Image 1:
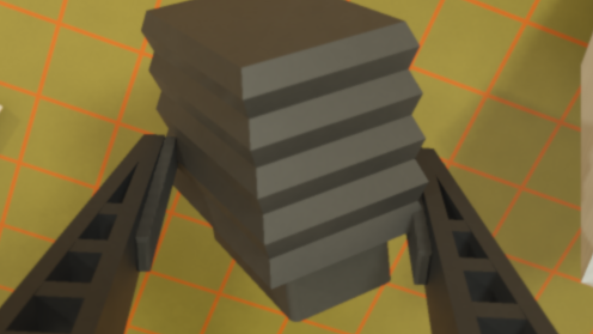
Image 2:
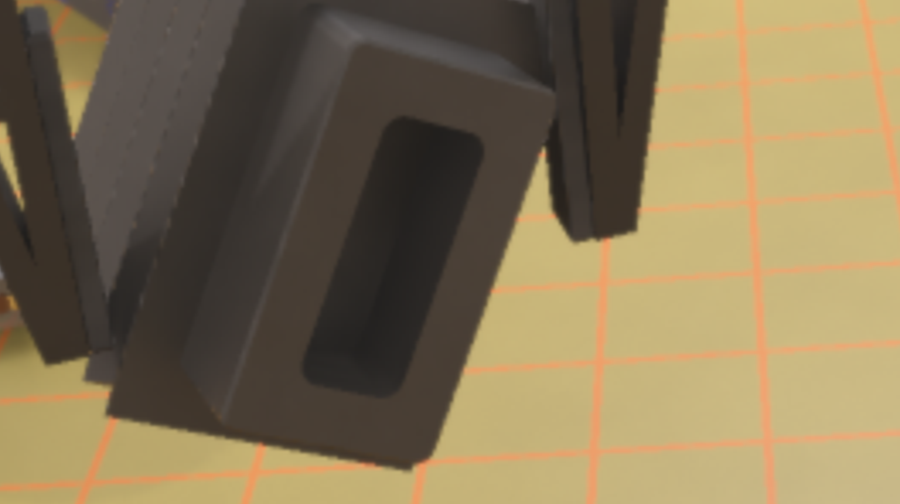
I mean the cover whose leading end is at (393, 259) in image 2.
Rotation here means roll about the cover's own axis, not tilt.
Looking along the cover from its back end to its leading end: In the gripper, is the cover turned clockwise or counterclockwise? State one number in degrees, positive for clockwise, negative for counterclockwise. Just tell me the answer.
-29
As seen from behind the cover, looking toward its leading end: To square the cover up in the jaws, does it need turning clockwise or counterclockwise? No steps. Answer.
clockwise
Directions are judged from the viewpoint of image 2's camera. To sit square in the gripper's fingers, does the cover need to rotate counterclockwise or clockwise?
counterclockwise
